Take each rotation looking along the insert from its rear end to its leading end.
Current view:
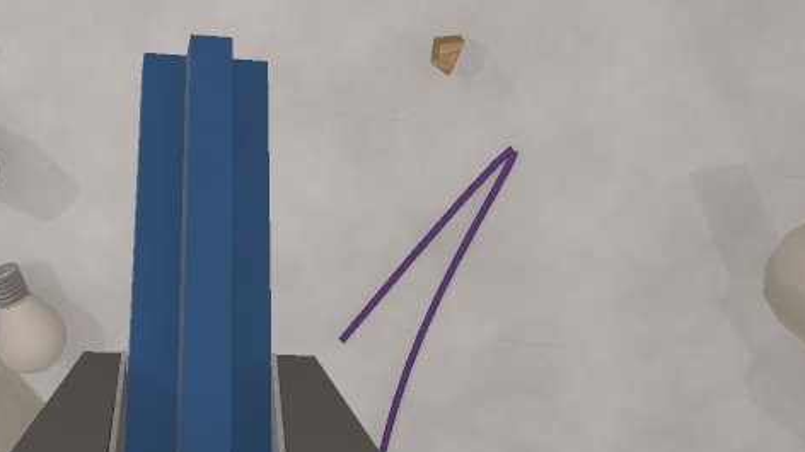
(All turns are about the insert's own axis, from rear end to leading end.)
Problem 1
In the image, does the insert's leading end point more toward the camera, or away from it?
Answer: Away
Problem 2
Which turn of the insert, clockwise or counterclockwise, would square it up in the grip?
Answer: Counterclockwise
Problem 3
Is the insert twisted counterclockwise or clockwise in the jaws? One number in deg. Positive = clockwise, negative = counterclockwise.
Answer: +6
